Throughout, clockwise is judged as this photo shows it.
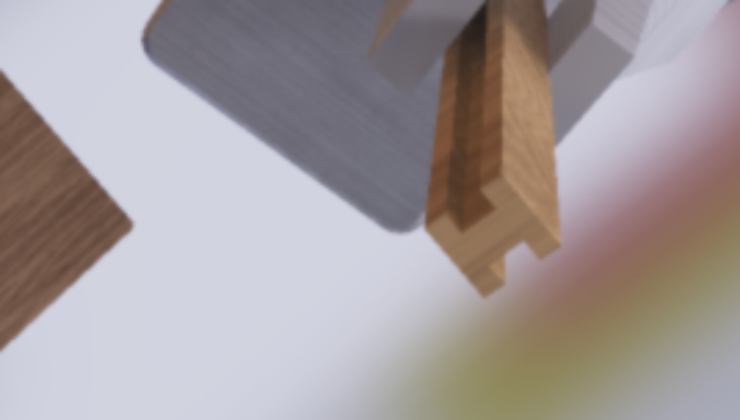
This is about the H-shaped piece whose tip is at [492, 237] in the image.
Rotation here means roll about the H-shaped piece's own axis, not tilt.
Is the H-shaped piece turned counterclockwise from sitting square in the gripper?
no
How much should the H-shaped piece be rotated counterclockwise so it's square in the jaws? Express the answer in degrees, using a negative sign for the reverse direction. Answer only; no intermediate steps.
15
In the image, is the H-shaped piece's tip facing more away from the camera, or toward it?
toward
